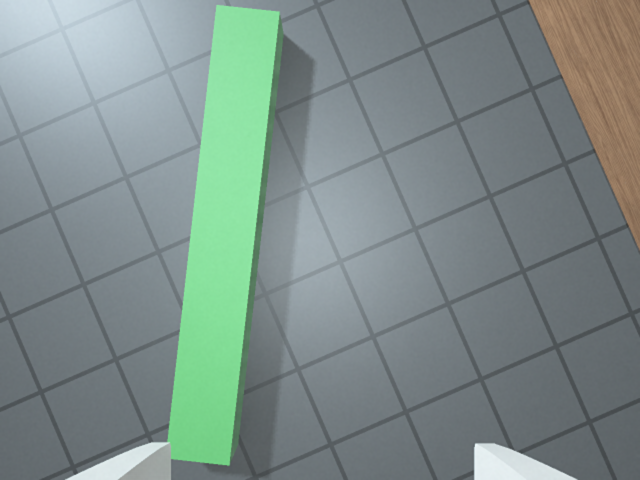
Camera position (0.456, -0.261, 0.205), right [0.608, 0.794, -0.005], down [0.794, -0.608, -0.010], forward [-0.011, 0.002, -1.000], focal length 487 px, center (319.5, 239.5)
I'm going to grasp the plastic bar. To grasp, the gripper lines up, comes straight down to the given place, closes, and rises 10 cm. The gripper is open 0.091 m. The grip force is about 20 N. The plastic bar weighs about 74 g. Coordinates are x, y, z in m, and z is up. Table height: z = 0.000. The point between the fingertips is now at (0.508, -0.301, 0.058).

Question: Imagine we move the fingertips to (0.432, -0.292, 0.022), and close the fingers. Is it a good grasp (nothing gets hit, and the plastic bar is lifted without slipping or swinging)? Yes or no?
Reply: No
